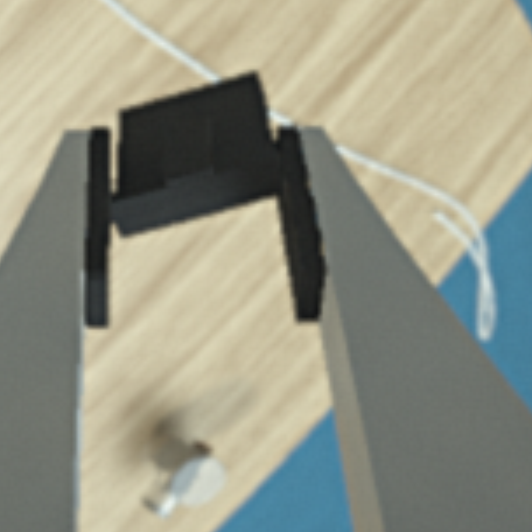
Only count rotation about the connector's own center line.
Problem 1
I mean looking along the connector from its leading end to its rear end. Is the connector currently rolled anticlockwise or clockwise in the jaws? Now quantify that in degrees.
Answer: clockwise, 19.5°
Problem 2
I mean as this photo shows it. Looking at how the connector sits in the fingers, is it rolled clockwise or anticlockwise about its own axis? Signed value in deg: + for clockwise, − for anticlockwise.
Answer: -19.5
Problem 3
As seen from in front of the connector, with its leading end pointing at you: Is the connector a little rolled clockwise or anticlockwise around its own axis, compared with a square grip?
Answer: clockwise
